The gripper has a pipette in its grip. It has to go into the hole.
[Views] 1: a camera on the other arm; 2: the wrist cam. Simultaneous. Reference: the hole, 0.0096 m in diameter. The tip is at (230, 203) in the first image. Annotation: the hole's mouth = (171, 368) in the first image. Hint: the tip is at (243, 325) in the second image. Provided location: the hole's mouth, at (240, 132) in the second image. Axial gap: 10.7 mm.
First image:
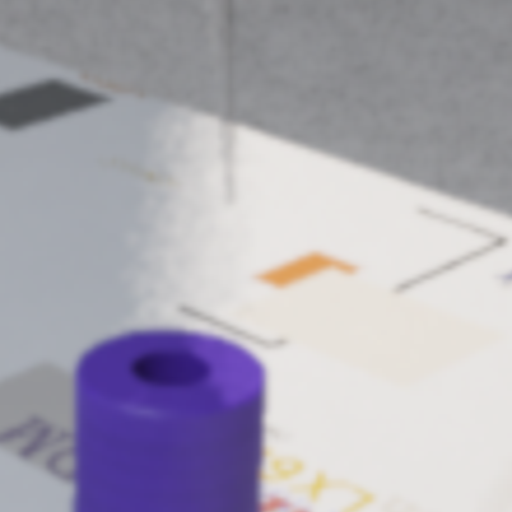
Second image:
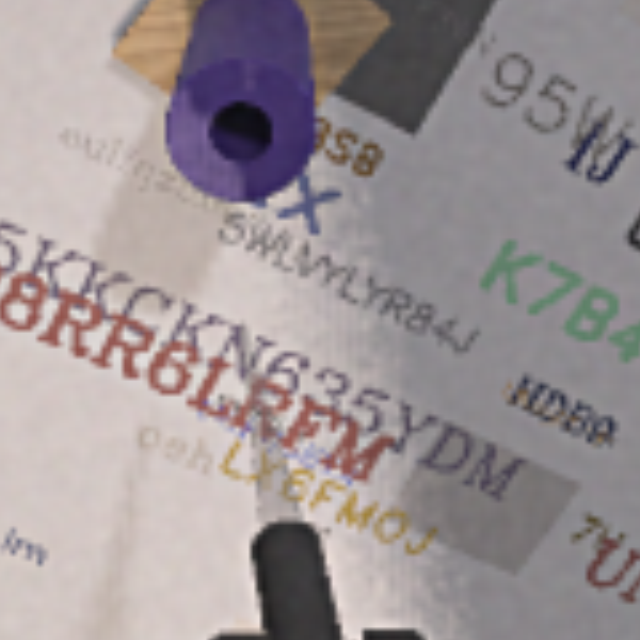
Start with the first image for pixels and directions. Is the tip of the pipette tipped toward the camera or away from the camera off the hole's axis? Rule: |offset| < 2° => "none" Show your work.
If it were straight, the pipette would be seen about 68° from end-on
It's seen about 74° from end-on
Its tail end leans 74 - 68 = 6° away from the camera, so its tip points toward the camera
So: toward
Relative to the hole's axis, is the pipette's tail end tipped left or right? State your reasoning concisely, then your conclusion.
Tip at (230, 203)
20 mm back along its center line: (221, 50)
If it were straight, that would be at (236, 54)
The difference has a component of 14.7 px left
At about 7.98 px/mm, that's 14.7 / 7.98 = 1.8 mm
Its tail end leans asin(1.8 / 20) = 5° that way, so its tip points right
So: left
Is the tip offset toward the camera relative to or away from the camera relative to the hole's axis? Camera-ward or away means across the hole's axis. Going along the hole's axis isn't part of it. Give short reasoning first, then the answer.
The first image: tip at (230, 203), hole at (171, 368)
The second image: tip at (243, 325), hole at (240, 132)
Let g be the gap along the axis, d the offset away from the first image's camera, and s the offset to the right in the first image
s ≈ 6.7 mm
In the first image it looks 21.3 mm out along the axis: 0.9 g + 0.44 d - 0.01 s = 21.3
In the second image it looks 29.0 mm out along the axis: 0.29 g + 0.89 d + 0.34 s = 29.0
Solving: g = 10.8 mm, d = 26.5 mm
So: away
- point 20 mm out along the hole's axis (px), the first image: (175, 211)
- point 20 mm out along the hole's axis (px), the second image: (236, 174)
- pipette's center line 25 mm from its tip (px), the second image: (260, 415)
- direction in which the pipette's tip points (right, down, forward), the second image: [-0.14, -0.61, 0.78]
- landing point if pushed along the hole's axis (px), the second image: (245, 297)
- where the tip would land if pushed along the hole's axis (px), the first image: (228, 279)
